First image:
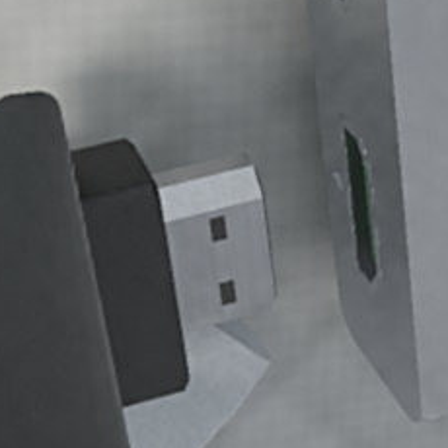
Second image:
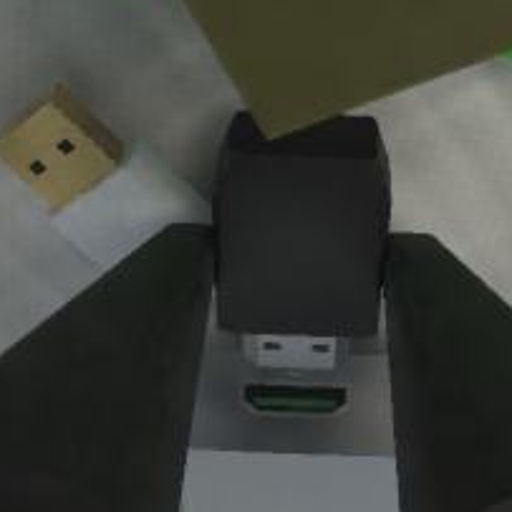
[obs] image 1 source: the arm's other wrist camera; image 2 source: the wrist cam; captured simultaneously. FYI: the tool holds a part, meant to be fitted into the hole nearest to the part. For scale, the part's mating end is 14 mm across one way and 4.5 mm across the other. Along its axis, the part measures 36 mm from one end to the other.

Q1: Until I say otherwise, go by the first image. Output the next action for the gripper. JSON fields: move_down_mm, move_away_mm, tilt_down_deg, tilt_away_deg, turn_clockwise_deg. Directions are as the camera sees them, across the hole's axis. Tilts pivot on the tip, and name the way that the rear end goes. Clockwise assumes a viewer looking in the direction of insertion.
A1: {"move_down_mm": 0.0, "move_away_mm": 0.0, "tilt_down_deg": 0, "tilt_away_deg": 0, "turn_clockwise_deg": 0}
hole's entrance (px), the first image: (361,210)
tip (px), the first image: (263,235)
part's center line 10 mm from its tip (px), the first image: (150,264)
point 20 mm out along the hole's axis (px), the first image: (137,267)
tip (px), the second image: (296,356)
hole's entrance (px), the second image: (295,399)
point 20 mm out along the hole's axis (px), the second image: (298,297)
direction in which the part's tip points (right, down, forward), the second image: [-0.06, 0.76, 0.65]
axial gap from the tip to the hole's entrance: 8.9 mm
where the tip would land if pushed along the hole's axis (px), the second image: (295,399)
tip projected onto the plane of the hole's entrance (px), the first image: (362,210)
